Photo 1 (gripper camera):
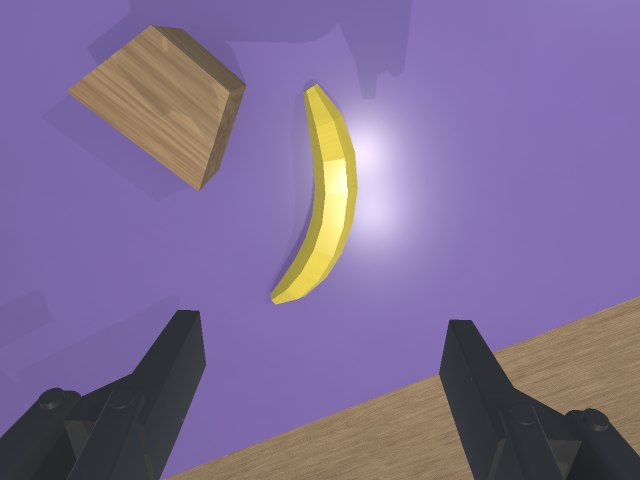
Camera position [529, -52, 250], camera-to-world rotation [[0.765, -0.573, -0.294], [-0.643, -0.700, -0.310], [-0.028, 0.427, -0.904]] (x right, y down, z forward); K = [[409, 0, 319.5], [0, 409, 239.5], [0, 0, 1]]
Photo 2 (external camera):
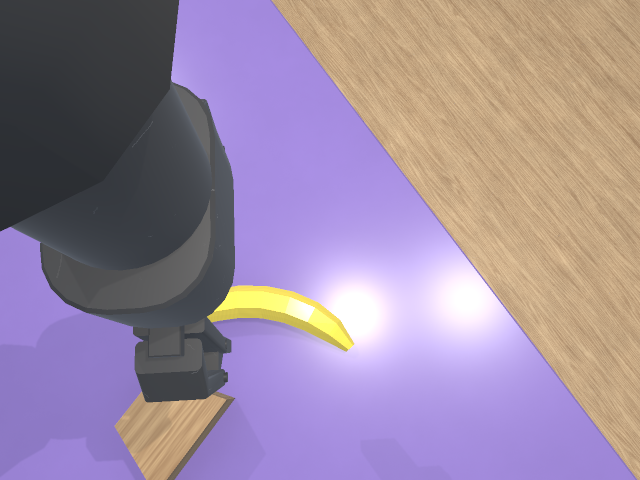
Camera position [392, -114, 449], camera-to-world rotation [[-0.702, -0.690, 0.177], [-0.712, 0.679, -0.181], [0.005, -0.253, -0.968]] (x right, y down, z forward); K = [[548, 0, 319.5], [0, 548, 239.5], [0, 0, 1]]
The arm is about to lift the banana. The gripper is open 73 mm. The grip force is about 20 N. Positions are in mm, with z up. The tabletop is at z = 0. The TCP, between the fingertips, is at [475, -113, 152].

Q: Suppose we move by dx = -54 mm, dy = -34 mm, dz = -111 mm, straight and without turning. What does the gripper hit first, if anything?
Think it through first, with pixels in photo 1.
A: Path of the gripper's tip: [322, 343] to [295, 303]
Height above the table: 152 mm to 40 mm
Nothing is in the way.
Answer: Nothing

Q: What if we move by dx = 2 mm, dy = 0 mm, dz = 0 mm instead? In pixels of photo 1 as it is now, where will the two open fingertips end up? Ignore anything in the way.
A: [208, 335] and [450, 344]

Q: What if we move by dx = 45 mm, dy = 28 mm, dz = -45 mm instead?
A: [269, 142] and [478, 148]

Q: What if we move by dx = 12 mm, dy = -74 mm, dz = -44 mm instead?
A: [369, 366] and [532, 372]

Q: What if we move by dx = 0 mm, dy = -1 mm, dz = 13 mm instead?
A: [192, 370] and [456, 380]

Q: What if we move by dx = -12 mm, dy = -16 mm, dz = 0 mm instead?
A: [213, 387] and [438, 396]

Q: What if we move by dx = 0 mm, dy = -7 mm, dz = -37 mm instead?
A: [244, 289] and [430, 296]

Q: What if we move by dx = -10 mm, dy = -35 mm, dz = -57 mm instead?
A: [279, 317] and [436, 322]

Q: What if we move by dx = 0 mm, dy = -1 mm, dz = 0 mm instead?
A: [206, 341] and [446, 350]
